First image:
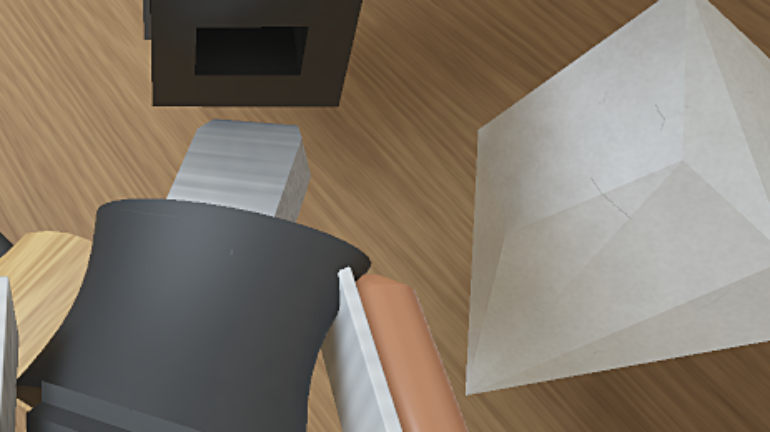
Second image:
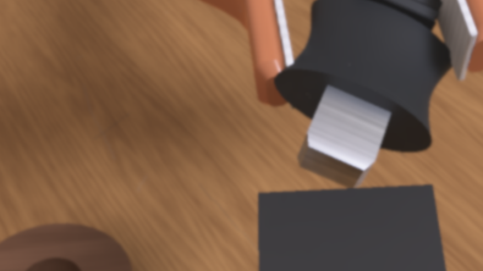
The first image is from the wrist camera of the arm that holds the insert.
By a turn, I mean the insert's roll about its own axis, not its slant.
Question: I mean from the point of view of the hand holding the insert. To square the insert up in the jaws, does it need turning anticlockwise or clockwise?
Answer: clockwise

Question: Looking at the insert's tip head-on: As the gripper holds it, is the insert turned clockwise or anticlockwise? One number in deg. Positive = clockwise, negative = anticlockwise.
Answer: 21
